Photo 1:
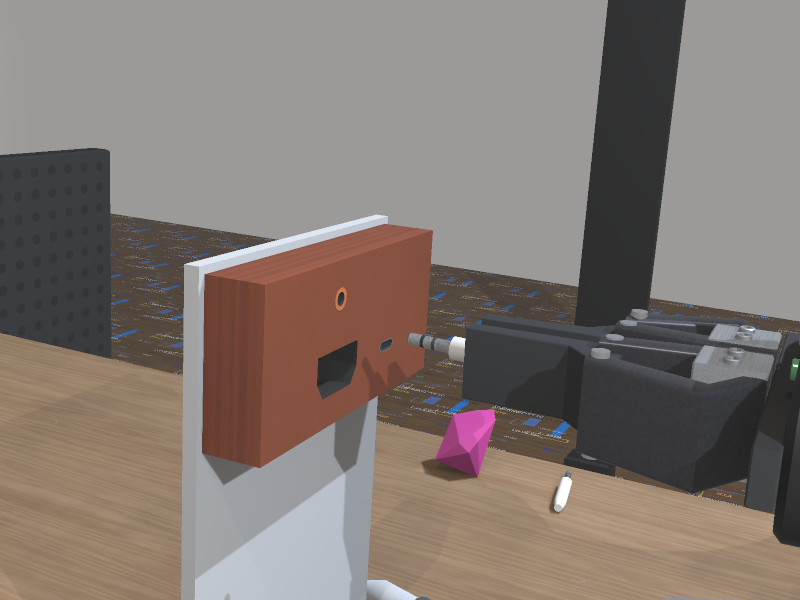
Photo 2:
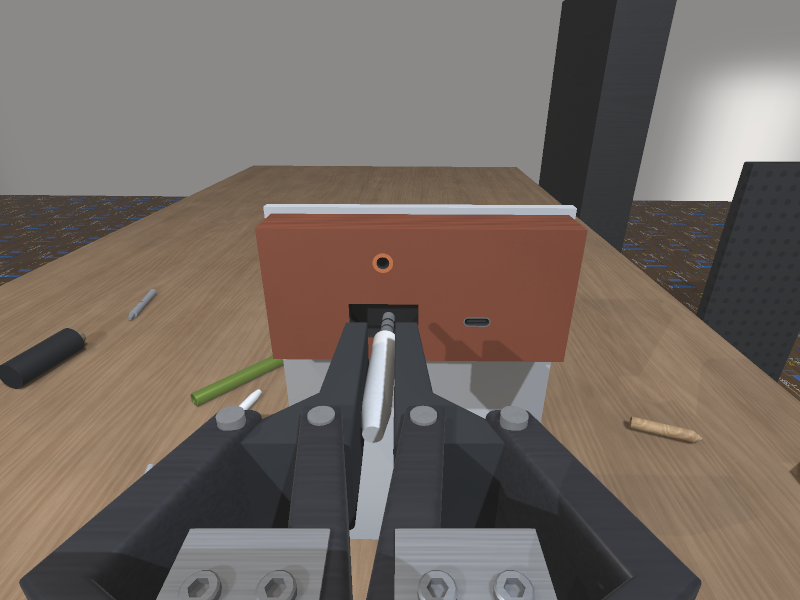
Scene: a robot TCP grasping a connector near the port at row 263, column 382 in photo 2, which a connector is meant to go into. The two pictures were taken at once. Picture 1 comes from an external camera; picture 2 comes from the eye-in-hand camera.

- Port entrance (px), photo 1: (340, 299)
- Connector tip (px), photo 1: (409, 338)
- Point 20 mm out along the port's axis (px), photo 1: (402, 309)
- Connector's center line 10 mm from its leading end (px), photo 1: (440, 345)
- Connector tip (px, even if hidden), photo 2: (388, 316)
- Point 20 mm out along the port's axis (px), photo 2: (379, 287)
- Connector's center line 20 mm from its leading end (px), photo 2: (383, 353)
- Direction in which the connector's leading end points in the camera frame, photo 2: [0.04, -0.44, 0.90]
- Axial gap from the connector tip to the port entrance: 21.2 mm
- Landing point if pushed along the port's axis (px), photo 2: (391, 287)
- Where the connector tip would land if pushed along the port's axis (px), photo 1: (344, 326)

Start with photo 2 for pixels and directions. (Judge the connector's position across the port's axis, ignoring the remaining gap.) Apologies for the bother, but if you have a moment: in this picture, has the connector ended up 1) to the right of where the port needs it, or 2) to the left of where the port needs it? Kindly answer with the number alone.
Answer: 1

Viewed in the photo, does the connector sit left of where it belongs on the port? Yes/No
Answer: No

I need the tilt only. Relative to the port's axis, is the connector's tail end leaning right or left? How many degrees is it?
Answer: 1° left

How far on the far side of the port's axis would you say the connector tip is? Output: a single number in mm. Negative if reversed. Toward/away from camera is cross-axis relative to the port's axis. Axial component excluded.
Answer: +8.5

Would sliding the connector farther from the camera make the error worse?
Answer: Yes

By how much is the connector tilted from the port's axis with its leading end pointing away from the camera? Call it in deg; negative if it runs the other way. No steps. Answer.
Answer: -1

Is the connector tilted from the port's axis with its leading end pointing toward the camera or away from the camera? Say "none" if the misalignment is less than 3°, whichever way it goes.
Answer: none

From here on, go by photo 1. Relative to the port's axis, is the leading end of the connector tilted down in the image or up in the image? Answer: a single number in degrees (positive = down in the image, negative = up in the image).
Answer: -1
